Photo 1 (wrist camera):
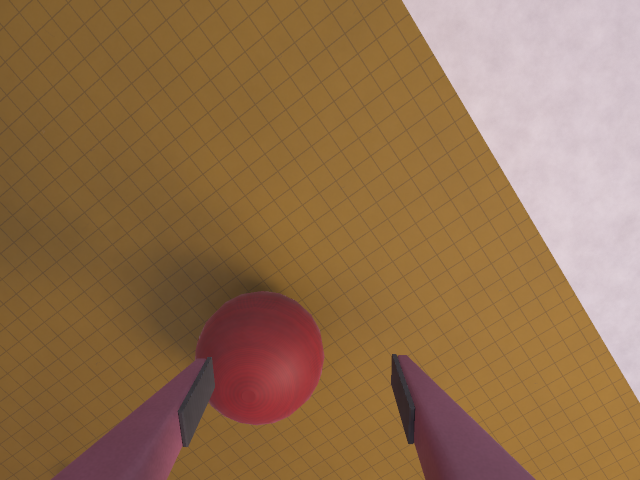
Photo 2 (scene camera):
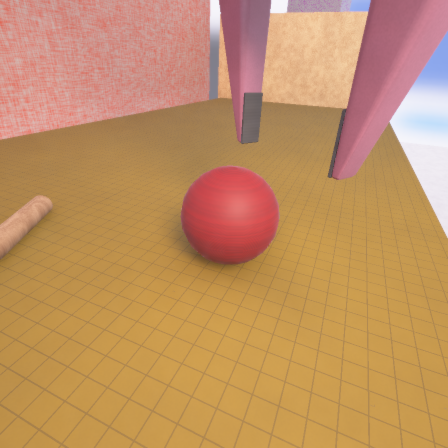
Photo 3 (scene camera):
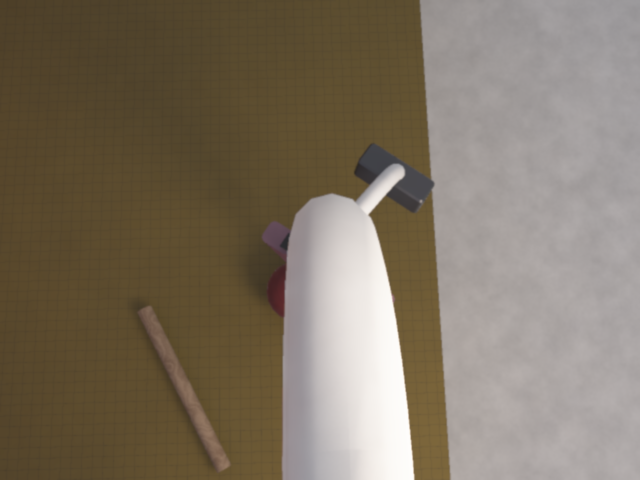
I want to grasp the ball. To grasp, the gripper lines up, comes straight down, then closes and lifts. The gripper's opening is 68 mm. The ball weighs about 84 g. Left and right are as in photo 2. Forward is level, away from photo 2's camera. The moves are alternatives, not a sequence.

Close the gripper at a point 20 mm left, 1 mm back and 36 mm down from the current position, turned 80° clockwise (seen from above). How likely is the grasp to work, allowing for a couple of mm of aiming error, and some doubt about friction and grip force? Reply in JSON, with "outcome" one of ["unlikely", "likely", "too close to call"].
{"outcome": "likely"}

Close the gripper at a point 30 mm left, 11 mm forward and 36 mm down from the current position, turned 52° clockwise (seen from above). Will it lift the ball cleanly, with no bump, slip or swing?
Yes
